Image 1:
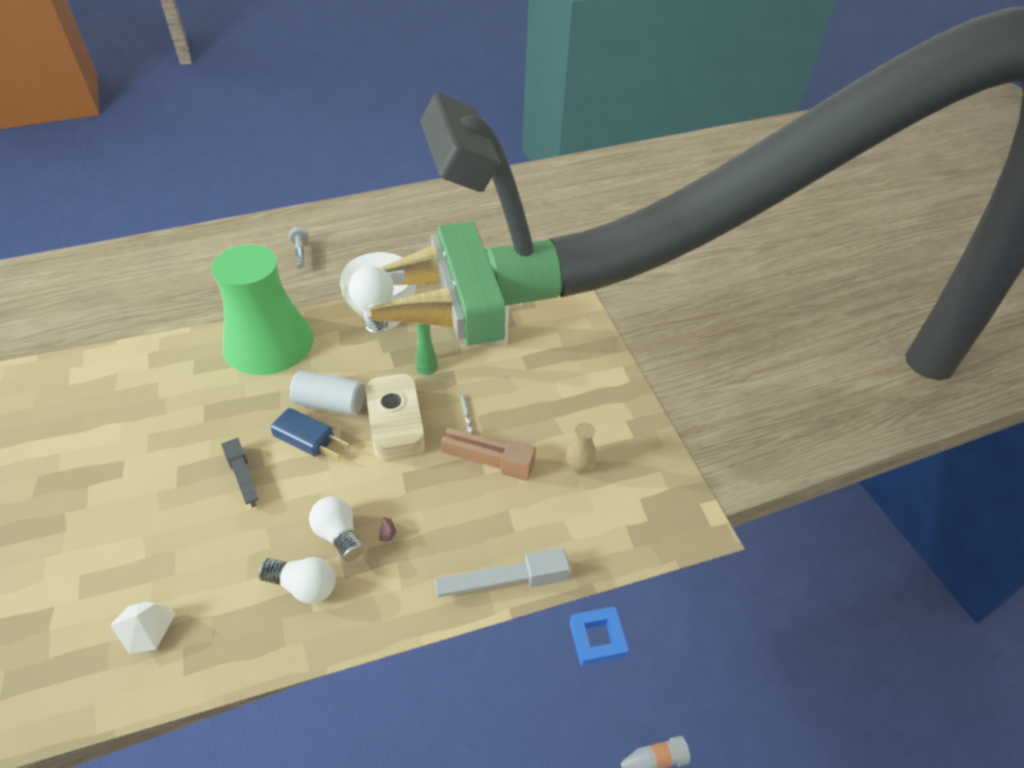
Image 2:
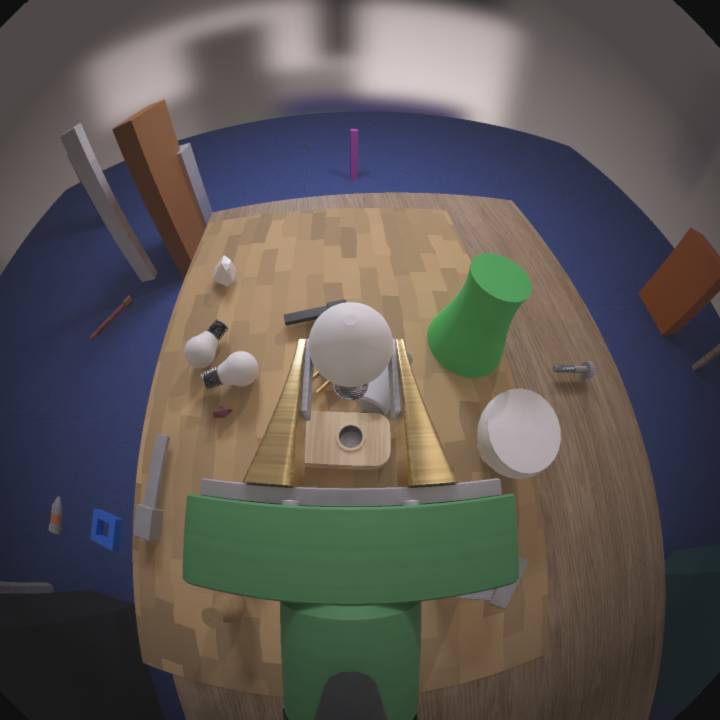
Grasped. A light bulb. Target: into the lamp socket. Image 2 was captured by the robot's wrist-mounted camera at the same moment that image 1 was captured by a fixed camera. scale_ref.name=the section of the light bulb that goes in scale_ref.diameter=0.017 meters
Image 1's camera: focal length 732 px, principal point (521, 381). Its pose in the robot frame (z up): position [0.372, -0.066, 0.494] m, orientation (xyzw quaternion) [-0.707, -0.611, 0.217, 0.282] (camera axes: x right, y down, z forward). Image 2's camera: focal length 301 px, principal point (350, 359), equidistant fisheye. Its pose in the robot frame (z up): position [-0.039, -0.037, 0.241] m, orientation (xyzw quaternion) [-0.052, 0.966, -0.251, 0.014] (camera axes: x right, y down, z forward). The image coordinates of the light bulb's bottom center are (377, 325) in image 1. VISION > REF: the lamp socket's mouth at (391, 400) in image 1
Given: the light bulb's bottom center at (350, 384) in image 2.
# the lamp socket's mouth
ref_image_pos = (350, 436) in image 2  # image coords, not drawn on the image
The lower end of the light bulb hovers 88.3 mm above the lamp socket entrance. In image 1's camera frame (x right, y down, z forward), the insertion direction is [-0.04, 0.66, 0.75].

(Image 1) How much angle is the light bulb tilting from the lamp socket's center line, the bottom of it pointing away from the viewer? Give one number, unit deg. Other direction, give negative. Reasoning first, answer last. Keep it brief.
If it were straight, the light bulb would be seen about 47° from end-on
It's seen about 47° from end-on
Its rear end leans 47 - 47 = 0°
Answer: 0
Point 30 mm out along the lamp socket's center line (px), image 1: (387, 377)
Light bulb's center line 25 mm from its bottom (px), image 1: (373, 300)
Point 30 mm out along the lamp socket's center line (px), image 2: (350, 424)
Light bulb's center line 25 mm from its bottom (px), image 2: (350, 359)
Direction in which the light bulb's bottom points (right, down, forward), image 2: [0.00, 0.48, 0.88]
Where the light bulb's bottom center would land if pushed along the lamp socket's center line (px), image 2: (350, 433)
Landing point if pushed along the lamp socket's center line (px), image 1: (388, 401)
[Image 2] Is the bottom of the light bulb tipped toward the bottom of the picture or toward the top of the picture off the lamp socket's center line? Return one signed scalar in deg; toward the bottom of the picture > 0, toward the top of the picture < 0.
0
